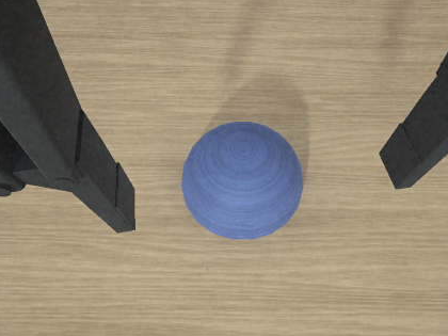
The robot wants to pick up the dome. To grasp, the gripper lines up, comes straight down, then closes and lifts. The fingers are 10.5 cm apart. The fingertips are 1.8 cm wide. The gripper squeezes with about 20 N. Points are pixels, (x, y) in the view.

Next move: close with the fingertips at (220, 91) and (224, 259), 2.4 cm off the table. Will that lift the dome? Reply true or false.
false
